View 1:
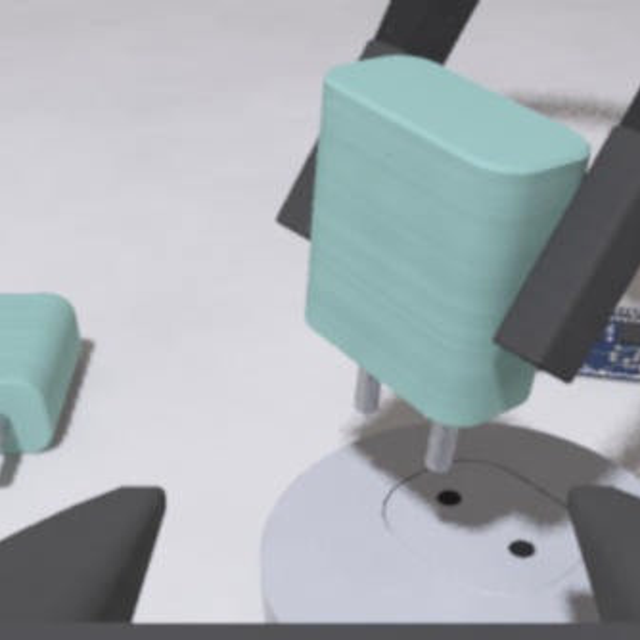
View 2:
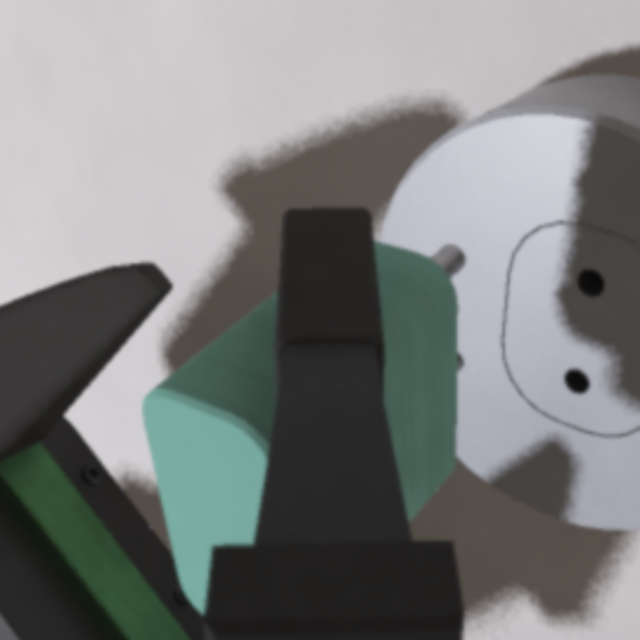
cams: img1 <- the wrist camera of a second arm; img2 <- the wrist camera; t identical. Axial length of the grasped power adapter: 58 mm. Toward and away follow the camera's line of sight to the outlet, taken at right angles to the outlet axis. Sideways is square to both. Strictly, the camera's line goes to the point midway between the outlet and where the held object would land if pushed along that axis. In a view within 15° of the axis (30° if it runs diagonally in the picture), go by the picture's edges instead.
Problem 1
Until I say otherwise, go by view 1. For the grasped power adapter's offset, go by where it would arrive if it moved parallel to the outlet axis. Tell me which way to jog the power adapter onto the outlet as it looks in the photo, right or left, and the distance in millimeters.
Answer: Right, 15.8 millimeters

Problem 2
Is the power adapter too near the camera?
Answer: Yes

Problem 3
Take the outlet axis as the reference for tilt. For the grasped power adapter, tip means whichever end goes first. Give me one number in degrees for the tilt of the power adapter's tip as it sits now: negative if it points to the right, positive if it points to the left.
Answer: +6°

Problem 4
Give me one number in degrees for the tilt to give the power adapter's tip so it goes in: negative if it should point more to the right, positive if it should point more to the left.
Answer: -6°
